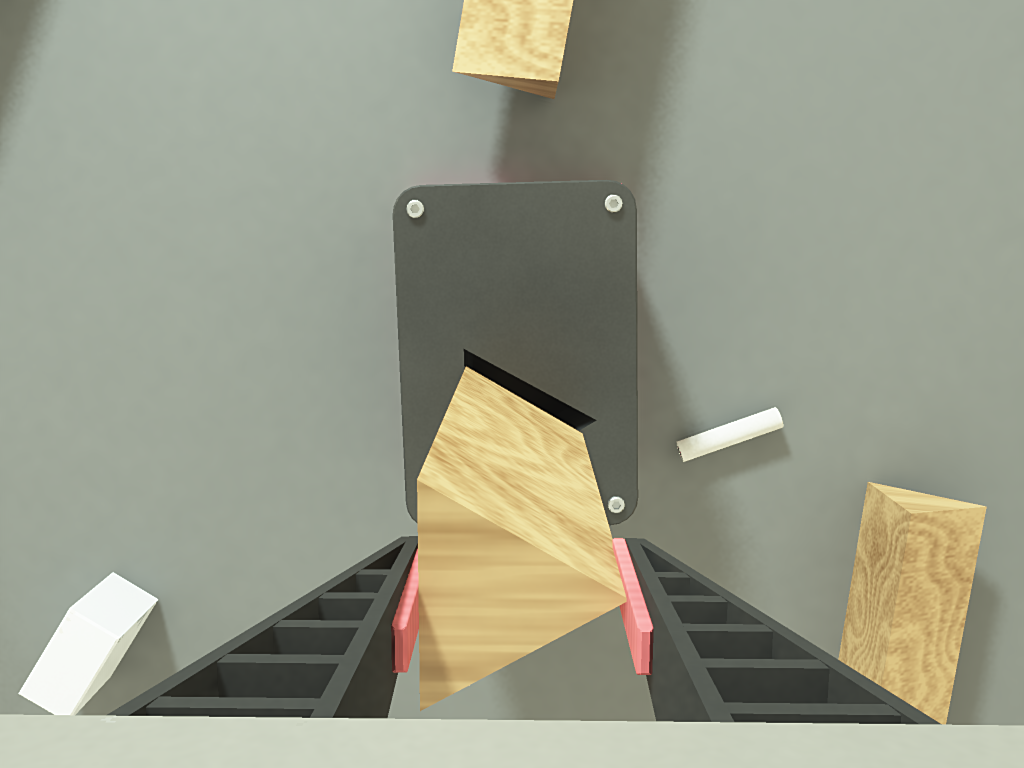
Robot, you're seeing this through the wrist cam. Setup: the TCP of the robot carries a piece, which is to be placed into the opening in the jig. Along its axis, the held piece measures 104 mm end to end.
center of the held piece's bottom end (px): (505, 433)
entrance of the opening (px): (509, 422)
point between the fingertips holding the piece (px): (522, 556)
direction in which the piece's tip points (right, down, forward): [0.01, -0.16, 0.99]
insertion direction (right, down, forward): [0.01, -0.16, 0.99]
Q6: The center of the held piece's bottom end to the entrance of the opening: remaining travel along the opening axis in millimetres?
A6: Unclear when looking along the axis: about 0 to 8 mm. A look from the side would settle it.
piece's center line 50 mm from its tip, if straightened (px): (499, 489)
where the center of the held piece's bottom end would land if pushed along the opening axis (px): (505, 432)
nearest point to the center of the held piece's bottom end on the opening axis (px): (509, 422)
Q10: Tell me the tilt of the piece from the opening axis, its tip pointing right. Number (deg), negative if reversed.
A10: 0
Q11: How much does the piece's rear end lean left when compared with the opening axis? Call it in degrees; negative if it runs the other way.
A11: 0
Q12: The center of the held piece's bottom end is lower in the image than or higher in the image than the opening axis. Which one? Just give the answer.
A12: lower
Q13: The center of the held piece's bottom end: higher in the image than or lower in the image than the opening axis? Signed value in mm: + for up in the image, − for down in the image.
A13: -3
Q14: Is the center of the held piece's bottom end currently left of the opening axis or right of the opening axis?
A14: left
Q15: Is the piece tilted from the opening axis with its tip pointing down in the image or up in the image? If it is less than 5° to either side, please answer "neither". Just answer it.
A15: neither
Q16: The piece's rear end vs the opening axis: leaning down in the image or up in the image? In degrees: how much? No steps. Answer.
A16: 0°
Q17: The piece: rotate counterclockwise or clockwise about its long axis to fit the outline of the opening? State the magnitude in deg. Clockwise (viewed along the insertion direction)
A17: counterclockwise, 2°
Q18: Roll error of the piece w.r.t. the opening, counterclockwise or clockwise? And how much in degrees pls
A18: clockwise, 2°
